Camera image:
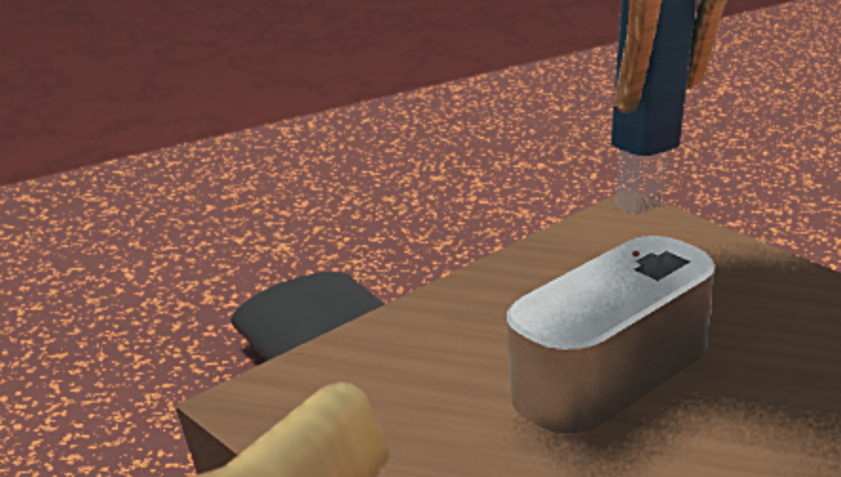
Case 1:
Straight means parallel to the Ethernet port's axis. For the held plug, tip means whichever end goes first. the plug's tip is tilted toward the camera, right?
yes
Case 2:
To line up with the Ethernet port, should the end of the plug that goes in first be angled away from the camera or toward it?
away
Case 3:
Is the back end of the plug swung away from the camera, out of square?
Yes
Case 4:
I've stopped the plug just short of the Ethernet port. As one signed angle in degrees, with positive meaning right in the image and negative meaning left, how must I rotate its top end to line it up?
-3°
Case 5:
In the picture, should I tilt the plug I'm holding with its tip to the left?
No
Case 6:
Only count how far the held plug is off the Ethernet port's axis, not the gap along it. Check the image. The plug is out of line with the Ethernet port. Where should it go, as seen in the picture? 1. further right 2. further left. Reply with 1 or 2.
1
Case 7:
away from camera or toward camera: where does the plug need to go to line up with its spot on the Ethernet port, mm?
toward camera, 12.5 mm
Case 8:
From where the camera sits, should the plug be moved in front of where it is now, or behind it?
in front
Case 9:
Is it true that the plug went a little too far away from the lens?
Yes
